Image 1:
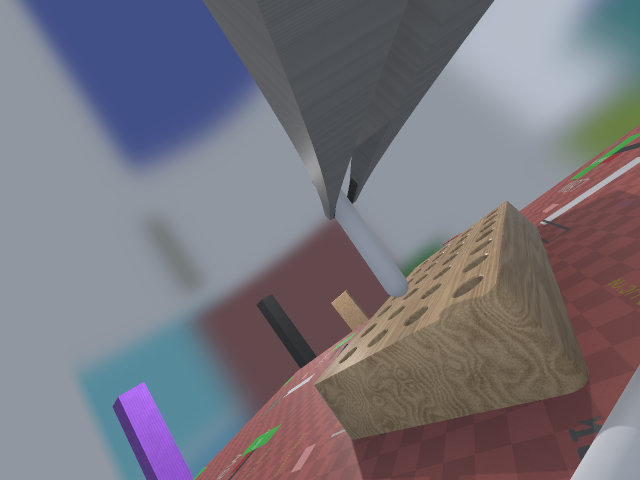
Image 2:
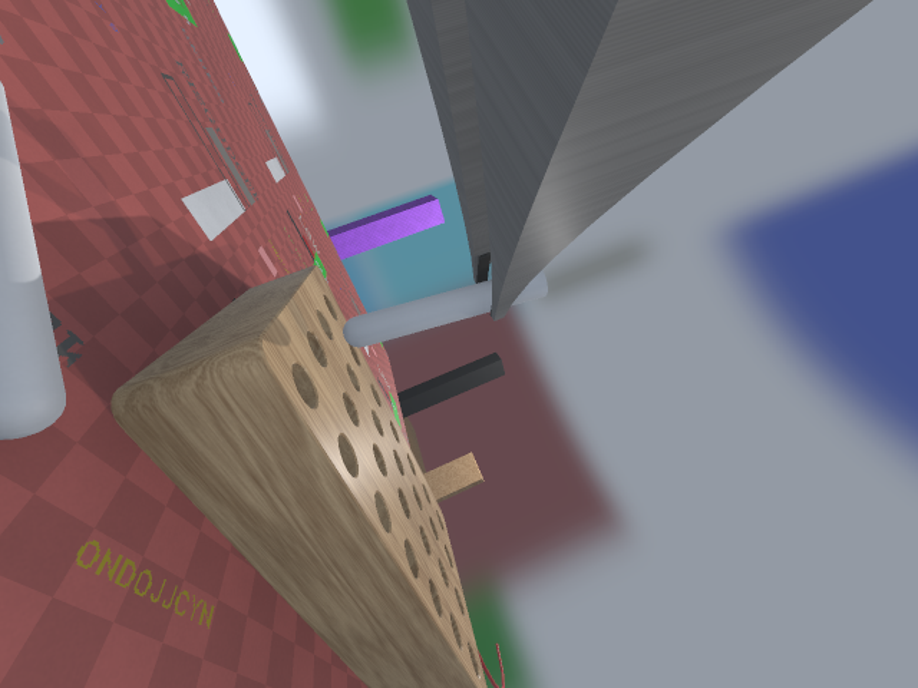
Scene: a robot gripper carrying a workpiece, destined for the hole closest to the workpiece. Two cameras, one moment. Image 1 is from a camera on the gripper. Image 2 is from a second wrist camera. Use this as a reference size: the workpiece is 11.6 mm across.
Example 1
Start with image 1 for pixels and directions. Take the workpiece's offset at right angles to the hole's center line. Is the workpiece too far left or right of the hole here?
right
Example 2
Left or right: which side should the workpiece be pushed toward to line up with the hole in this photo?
left
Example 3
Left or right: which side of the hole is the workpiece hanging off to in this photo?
right
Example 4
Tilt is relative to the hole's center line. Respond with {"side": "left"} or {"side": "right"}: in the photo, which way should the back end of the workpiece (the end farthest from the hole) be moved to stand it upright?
{"side": "left"}
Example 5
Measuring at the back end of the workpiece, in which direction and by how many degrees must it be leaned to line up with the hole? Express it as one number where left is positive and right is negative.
+6°
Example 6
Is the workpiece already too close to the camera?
Yes
